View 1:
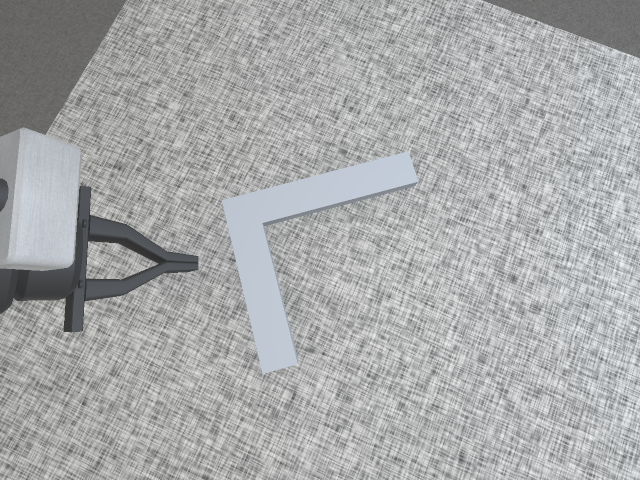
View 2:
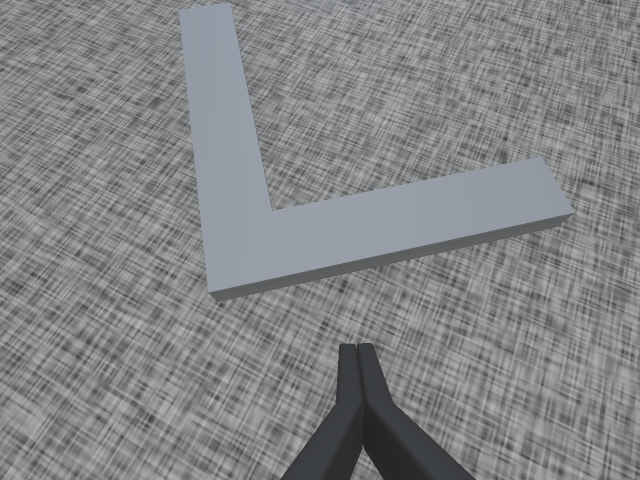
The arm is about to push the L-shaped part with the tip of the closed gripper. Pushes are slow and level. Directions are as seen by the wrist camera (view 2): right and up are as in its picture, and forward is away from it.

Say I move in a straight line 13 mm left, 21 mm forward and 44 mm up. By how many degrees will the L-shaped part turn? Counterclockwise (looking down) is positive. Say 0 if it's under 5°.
0

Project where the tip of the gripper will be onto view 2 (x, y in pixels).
(313, 222)

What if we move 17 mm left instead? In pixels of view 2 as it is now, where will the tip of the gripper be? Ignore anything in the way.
(299, 365)

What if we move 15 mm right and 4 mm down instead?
(406, 377)

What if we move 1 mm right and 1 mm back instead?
(357, 367)

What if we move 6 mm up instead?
(355, 346)

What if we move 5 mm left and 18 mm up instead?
(337, 305)
